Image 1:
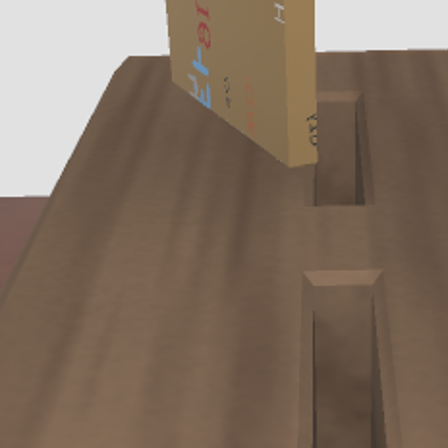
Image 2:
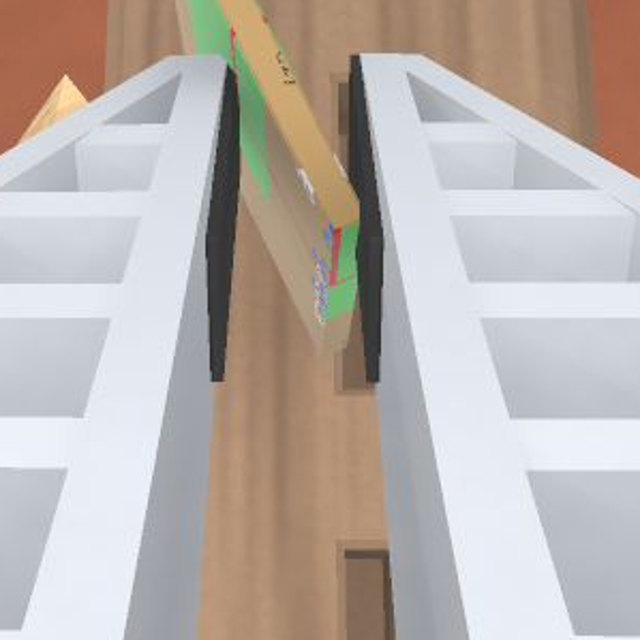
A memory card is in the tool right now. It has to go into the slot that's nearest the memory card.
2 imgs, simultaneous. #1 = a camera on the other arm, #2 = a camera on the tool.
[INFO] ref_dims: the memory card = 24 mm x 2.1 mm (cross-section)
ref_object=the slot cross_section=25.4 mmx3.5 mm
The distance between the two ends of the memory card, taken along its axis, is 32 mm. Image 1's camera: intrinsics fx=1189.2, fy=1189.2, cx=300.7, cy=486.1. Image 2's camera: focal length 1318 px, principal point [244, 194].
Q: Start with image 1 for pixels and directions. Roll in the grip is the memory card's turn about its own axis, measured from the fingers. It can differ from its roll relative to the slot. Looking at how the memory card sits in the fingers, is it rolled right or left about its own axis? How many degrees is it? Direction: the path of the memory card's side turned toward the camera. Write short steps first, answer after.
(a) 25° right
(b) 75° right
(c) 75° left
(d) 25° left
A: Across its leading end, its midline runs from [224, 122] to [250, 118]
Square in the fingers, that would run from [224, 120] to [251, 120]
So it's rolled about 25° right
Answer: a

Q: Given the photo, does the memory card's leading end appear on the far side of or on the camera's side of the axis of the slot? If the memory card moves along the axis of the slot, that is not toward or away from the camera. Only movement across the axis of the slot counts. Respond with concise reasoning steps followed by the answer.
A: Image 1: leading end at [237, 120], slot at [337, 141]
Image 2: leading end at [266, 215], slot at [362, 227]
Let g be the gap along the axis, d the offset away from image 1's camera, and s the offset to the right in image 1
s ≈ -7.5 mm
In image 1 it looks 1.7 mm out along the axis: 0.95 g + 0.31 d + 0.01 s = 1.7
In image 2 it looks -0.3 mm out along the axis: 0.3 g + 0.93 d + 0.19 s = -0.3
Solving: g = 1.6 mm, d = 0.7 mm
Answer: far side

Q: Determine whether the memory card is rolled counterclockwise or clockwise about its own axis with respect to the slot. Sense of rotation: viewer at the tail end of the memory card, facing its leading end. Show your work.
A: Across its leading end, its midline runs from [224, 122] to [250, 118]
Matched to the slot, that would run from [224, 120] to [251, 120]
So it's rolled about 25° counterclockwise
Answer: counterclockwise

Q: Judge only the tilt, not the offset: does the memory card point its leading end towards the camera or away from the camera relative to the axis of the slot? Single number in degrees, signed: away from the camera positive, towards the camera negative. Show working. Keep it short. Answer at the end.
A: If it were straight, the memory card would be seen about 73° from end-on
It's seen about 73° from end-on
Its tail end leans 73 - 73 = 0°
Answer: 0

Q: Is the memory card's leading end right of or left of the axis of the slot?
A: left

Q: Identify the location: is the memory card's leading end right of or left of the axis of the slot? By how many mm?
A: 7.5 mm left

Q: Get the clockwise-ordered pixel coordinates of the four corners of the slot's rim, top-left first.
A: [314, 94], [355, 93], [365, 201], [313, 202]

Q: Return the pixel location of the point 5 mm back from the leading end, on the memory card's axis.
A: [234, 52]

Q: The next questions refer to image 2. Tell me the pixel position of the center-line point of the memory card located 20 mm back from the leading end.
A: [260, 118]

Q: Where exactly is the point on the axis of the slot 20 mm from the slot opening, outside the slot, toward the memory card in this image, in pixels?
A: [377, 134]

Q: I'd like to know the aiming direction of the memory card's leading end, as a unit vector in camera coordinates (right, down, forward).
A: [0.04, 0.32, 0.95]

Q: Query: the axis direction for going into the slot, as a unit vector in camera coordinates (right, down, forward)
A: [0.04, 0.32, 0.95]

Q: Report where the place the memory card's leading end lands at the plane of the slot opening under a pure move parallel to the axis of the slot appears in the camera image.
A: [267, 221]

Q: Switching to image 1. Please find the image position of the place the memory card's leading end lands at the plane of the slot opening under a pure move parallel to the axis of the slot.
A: [239, 141]

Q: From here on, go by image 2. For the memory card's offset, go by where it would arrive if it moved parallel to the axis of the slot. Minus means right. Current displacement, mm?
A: 7.5 mm

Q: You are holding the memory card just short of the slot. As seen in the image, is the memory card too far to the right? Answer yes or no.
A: No
